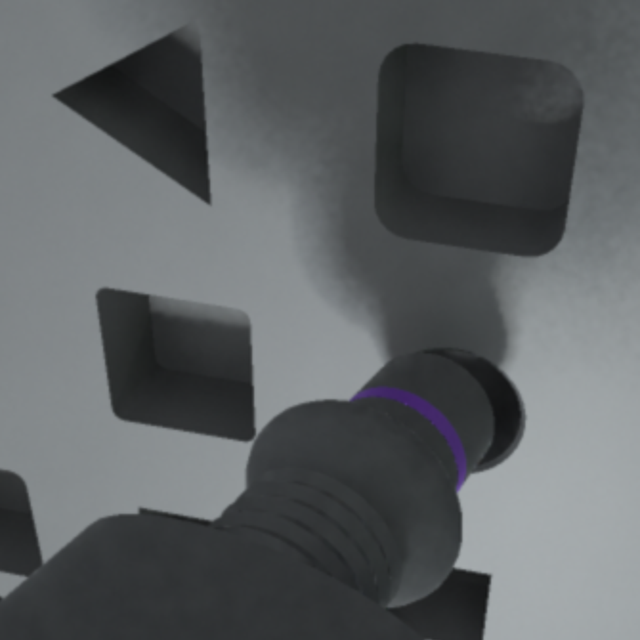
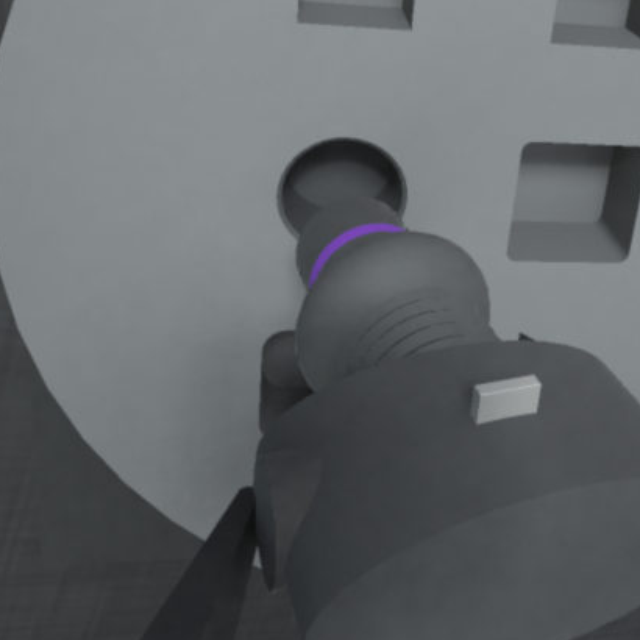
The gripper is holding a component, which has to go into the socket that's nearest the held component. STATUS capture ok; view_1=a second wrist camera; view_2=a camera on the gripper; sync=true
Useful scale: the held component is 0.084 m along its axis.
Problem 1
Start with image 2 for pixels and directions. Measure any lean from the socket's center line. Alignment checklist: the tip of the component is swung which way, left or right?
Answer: left
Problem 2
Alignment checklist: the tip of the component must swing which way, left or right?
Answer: right
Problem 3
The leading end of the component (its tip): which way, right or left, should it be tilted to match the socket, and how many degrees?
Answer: Right, 13.4°
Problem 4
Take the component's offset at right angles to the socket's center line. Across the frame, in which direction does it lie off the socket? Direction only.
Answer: right
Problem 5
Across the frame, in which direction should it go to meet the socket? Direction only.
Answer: left
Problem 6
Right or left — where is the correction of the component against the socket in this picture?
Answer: Left
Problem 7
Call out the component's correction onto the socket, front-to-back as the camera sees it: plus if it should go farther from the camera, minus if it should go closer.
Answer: -7 mm
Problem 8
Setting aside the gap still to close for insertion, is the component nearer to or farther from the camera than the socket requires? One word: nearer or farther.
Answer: farther
